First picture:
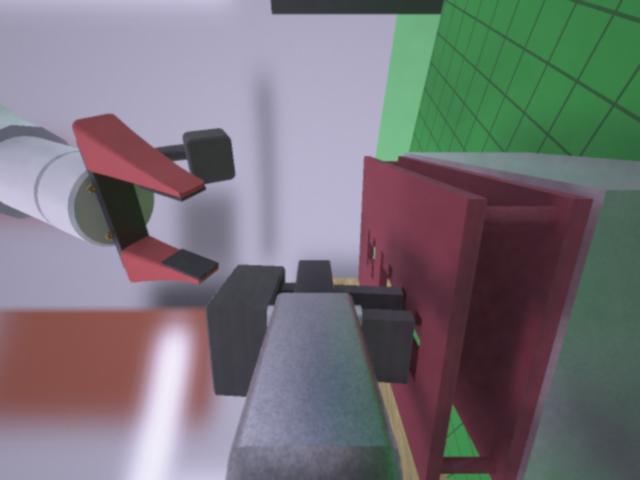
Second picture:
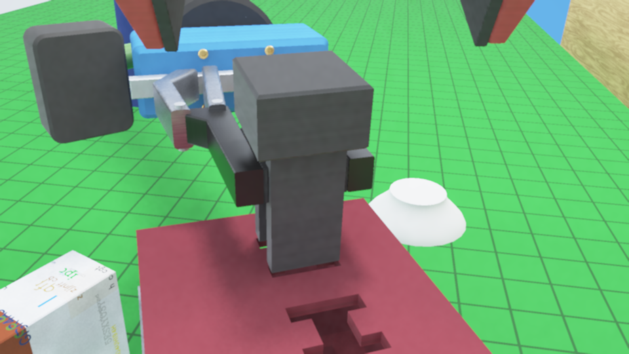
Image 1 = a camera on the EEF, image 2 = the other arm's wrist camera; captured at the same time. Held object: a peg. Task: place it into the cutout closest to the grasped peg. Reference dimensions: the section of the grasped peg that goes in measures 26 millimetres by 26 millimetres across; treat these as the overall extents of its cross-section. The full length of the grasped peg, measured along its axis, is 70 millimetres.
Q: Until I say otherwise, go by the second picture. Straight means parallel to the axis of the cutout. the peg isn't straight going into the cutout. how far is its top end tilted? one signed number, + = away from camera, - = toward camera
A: -4°
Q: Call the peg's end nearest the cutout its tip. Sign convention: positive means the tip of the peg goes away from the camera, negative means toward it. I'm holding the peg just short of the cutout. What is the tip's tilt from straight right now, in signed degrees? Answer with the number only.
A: 4
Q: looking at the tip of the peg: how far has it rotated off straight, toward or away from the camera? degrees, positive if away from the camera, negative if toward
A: +4°
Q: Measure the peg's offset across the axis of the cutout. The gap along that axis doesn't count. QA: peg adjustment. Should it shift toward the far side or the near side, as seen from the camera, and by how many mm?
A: Near side, 1.0 mm
